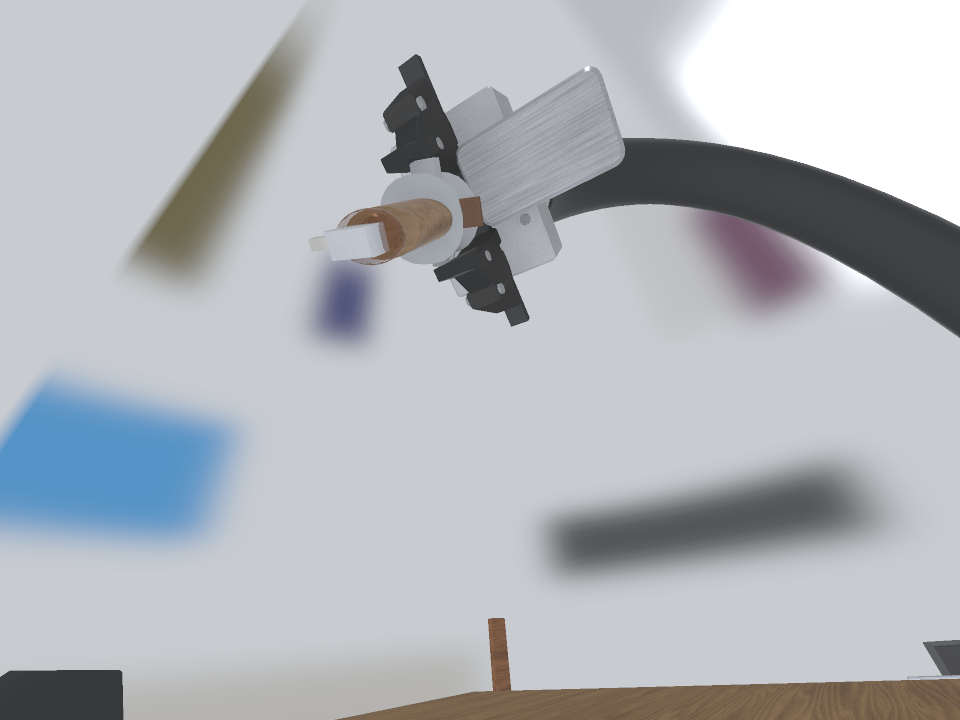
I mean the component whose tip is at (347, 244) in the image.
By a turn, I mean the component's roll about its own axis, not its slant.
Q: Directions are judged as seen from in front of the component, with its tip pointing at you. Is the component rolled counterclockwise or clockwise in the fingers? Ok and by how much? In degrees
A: clockwise, 17°
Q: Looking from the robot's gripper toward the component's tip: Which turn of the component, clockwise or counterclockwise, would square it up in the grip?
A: clockwise
